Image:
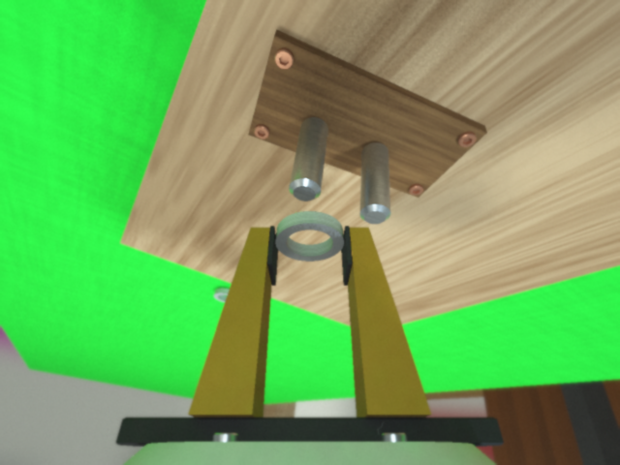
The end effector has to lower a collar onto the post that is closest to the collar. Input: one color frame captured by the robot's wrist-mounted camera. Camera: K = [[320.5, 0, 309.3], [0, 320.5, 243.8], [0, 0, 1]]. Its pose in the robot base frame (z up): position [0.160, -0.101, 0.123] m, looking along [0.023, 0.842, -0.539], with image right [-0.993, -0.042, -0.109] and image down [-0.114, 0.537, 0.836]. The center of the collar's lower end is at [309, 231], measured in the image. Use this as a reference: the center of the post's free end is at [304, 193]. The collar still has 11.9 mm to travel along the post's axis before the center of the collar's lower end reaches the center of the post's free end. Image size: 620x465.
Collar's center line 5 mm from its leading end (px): [309, 243]
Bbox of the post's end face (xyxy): [293, 186, 315, 201]
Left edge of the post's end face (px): [293, 192]
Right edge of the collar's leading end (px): [342, 233]
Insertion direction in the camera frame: [0.11, -0.84, 0.54]
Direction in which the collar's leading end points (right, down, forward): [0.00, -0.83, 0.56]
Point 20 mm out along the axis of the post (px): [297, 238]
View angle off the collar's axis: 54 degrees
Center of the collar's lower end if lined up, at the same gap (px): [300, 219]
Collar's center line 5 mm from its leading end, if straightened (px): [308, 243]
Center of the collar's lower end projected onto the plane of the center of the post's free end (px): [313, 206]
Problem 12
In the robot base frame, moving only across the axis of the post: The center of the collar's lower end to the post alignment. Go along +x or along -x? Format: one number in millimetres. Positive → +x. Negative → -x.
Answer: 3.6
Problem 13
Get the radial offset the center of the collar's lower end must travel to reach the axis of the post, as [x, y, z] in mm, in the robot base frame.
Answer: [3.6, -6.8, 0.0]
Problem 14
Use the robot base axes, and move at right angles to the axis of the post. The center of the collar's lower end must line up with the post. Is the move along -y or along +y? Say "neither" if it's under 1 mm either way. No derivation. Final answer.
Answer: -y
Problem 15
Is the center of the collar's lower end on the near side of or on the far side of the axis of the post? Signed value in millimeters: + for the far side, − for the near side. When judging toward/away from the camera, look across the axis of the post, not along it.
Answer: 6.6
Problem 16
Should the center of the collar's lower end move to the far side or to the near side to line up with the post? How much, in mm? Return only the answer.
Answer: Near side, 6.6 mm
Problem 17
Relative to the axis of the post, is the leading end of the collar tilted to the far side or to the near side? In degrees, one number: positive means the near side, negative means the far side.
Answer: -2
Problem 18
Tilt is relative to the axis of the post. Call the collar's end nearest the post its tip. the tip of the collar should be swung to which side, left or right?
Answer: right
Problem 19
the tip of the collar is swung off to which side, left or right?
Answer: left
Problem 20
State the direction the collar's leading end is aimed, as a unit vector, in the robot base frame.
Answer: [0.11, 0.02, -0.99]
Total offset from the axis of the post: 7.7 mm
